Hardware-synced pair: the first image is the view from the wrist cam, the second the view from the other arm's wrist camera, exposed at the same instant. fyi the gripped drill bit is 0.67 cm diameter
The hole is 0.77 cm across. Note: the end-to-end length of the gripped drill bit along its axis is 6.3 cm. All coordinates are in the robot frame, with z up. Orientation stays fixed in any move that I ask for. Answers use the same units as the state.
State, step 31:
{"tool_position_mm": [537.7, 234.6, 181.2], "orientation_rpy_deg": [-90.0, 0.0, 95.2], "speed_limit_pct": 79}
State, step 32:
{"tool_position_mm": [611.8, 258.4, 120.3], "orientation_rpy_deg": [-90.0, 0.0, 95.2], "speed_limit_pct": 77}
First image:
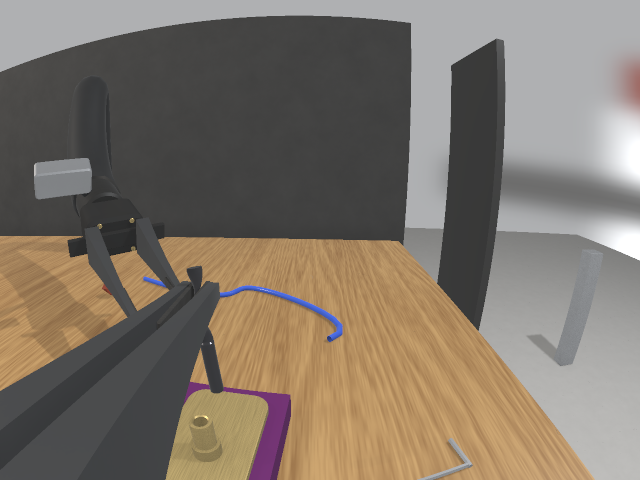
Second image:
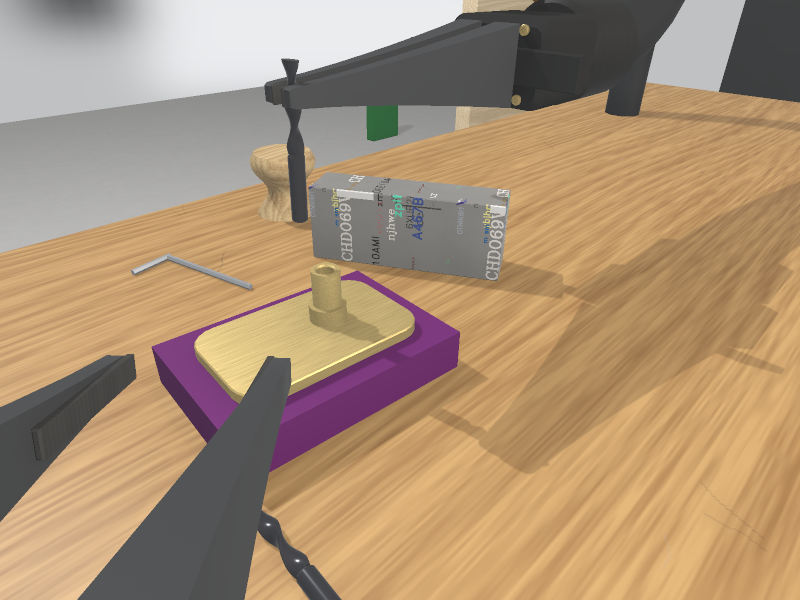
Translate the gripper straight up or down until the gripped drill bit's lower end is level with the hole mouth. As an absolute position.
[611.8, 258.4, 100.5]
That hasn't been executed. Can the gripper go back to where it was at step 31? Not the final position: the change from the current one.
[-74.1, -23.8, 60.9]
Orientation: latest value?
[-90.0, 0.0, 95.2]
